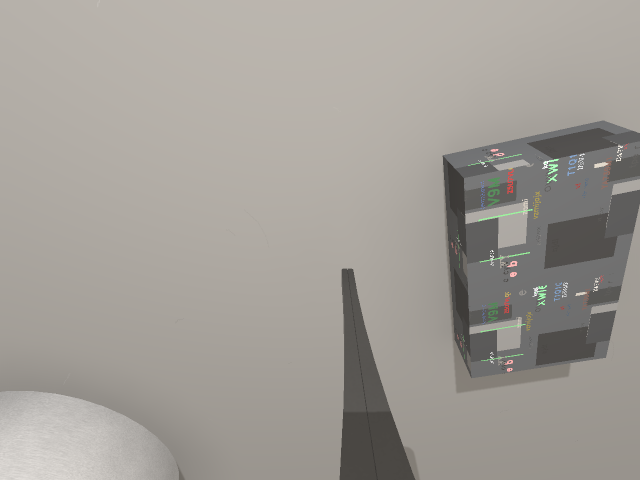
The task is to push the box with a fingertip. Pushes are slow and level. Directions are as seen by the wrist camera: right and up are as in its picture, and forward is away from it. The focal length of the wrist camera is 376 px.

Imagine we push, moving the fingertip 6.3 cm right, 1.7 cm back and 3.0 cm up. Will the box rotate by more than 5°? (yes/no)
yes

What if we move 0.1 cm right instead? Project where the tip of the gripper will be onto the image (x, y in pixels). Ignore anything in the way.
(348, 273)
